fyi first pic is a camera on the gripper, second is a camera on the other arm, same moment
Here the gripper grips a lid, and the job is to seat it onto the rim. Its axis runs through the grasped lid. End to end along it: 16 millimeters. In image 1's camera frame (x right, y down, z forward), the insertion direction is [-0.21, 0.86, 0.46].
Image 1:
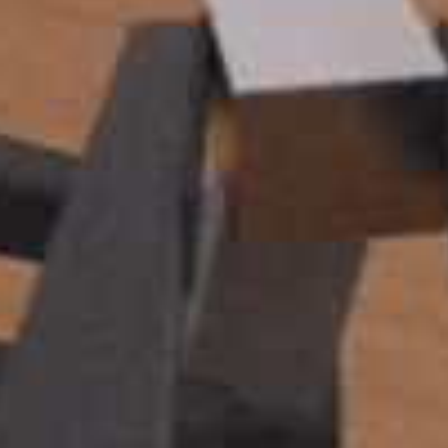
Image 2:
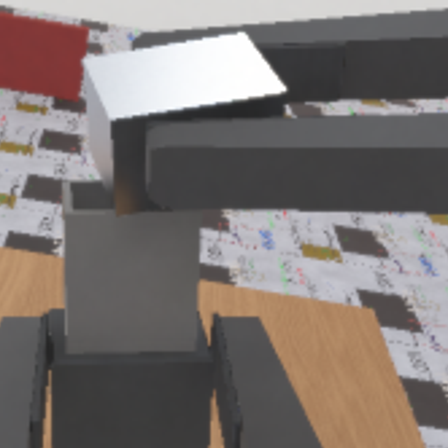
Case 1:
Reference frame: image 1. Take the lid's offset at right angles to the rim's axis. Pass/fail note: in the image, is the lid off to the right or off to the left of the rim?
Off to the right
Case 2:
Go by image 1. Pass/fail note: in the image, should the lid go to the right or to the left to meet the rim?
To the left
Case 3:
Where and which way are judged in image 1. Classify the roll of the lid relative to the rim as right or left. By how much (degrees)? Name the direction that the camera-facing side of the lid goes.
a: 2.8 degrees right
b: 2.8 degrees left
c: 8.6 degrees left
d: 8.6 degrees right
d
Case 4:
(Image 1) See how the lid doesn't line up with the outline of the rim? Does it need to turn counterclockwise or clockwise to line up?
clockwise
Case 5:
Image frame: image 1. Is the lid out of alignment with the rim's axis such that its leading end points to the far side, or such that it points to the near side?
Near side
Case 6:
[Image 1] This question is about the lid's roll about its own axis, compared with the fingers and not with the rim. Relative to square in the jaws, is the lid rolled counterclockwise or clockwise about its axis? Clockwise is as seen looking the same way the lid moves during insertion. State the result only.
Counterclockwise
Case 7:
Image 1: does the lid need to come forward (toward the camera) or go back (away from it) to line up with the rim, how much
back, 7.7 mm
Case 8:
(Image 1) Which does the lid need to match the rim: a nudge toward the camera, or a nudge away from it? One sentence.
It needs a nudge away from the camera.
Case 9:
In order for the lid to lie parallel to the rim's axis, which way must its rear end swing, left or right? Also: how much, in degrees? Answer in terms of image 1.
13.5 degrees right
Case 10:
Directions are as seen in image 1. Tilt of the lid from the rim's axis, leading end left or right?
Right
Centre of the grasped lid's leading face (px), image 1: x=319, y=178
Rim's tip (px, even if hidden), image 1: x=299, y=159
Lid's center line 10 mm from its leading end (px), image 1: x=319, y=84
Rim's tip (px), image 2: x=129, y=195
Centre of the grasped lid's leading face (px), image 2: x=181, y=170
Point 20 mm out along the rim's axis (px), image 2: x=131, y=63
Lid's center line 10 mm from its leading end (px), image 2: x=181, y=112
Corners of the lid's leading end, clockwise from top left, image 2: x=89, y=152, x=241, y=127, x=280, y=189, x=116, y=218
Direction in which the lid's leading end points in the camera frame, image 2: [0.07, 0.76, 0.65]
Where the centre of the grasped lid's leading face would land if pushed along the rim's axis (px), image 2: x=181, y=191
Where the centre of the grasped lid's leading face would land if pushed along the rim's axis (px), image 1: x=312, y=206
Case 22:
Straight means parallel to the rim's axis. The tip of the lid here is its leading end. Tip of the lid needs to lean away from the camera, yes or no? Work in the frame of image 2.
No
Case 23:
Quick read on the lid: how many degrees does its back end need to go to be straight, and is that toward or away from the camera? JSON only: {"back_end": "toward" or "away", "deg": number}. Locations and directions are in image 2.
{"back_end": "away", "deg": 13.4}
